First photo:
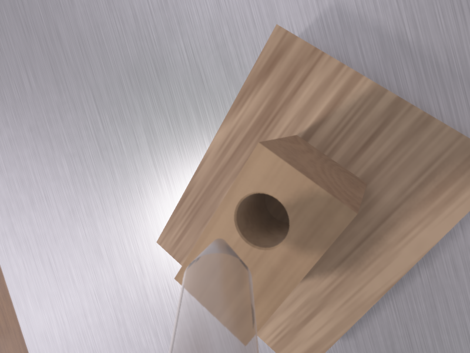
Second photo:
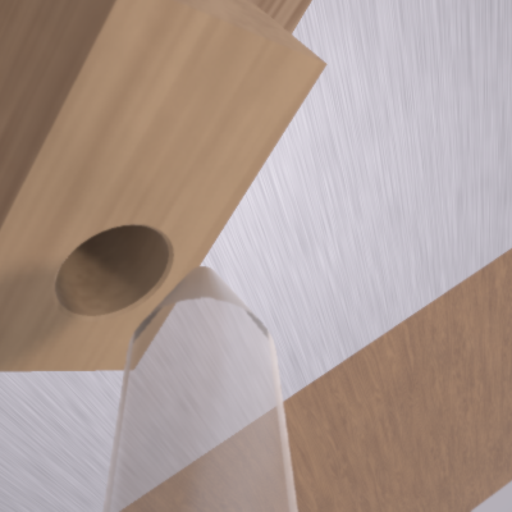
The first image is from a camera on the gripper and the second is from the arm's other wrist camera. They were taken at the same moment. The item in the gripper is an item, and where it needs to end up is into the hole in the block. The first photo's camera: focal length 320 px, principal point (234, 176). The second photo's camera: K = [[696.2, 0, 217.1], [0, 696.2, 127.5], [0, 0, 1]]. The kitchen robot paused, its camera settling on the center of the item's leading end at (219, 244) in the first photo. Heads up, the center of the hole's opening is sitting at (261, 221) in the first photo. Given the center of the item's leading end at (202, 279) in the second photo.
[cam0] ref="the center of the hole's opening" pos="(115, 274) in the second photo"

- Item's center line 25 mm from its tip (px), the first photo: (217, 281)
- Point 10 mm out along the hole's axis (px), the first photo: (253, 227)
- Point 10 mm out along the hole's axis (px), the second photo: (130, 304)
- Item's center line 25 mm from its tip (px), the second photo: (201, 359)
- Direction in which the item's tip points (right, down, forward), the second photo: [-0.01, -0.40, 0.92]
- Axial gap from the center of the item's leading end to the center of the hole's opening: 17.2 mm
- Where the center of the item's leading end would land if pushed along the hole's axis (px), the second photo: (170, 229)
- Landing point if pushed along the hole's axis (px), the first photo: (234, 232)
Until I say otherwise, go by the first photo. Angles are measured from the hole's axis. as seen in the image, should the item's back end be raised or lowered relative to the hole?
it should be raised.
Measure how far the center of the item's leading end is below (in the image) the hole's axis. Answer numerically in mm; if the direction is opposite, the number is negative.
8.4
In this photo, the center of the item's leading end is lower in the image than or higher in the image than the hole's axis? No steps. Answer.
Lower
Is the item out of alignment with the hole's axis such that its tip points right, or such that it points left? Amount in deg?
25 degrees left
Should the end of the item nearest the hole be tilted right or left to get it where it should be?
right
